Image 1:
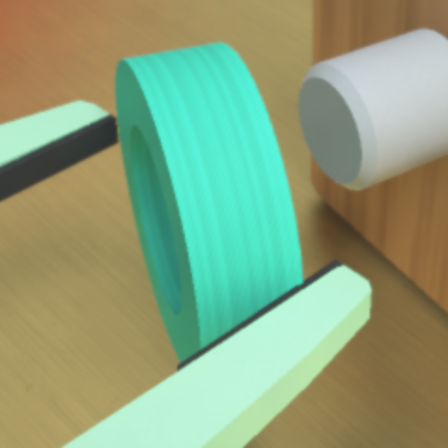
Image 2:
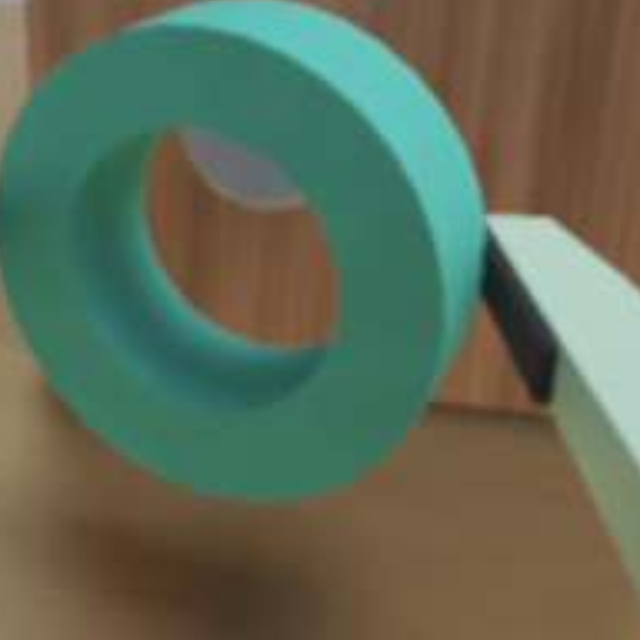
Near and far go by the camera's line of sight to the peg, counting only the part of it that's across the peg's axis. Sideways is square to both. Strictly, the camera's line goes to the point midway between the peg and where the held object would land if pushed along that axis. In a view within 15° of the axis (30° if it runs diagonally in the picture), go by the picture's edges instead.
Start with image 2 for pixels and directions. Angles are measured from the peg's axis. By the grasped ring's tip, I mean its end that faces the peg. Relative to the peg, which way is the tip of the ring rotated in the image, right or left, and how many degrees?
Right, 12 degrees

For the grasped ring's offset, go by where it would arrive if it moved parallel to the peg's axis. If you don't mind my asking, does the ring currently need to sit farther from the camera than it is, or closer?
closer

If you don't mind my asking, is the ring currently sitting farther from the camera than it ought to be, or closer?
farther

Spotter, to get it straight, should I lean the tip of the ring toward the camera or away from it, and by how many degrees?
Away from the camera, 6°

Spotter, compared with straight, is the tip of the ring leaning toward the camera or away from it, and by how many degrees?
Toward the camera, 6°

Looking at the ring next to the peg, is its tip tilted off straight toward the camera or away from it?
Its tip is tilted off toward the camera.

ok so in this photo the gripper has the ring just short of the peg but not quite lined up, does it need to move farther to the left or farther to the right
farther to the left
